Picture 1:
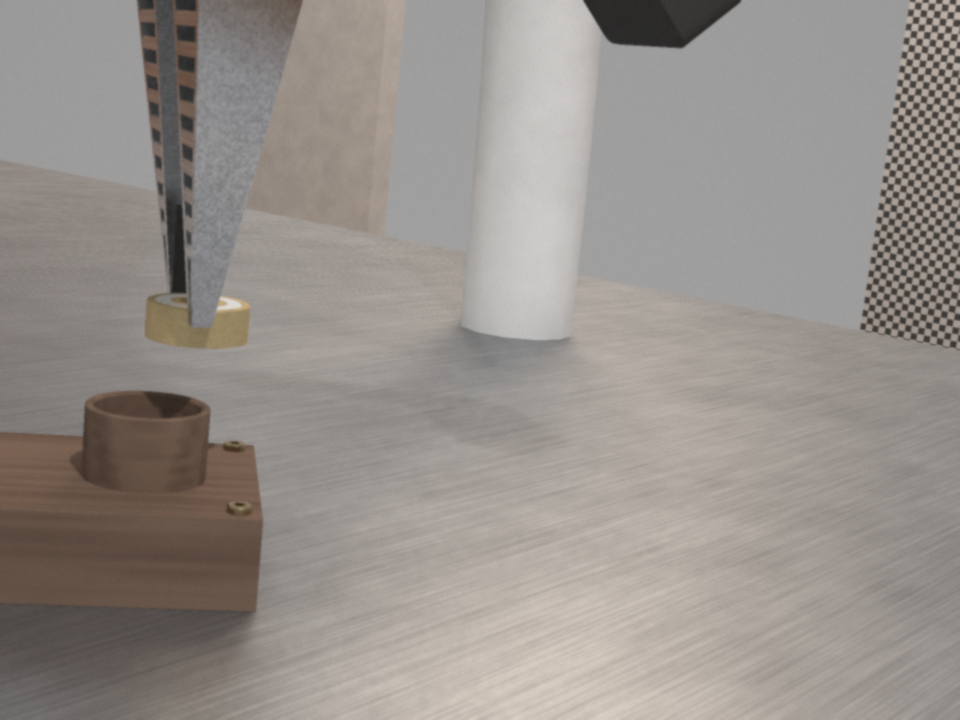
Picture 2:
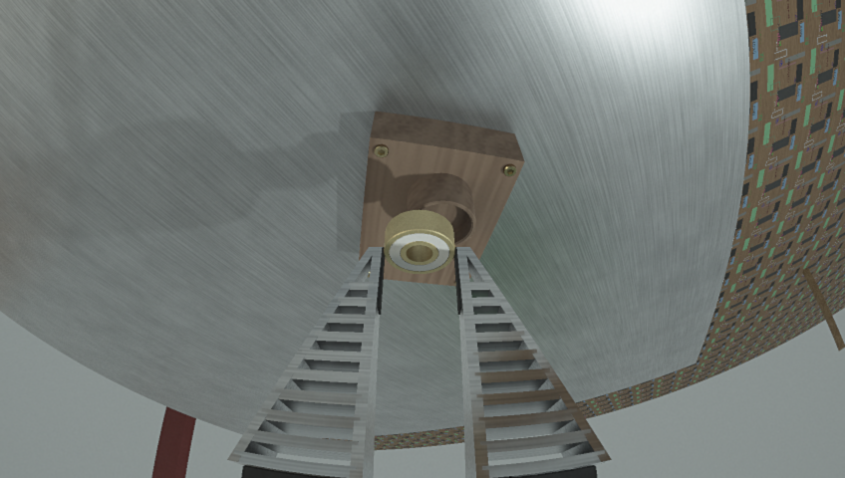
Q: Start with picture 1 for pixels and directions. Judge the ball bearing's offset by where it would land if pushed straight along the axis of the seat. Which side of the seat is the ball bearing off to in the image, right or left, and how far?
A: Right, 11 mm

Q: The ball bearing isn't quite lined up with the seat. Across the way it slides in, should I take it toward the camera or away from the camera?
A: toward
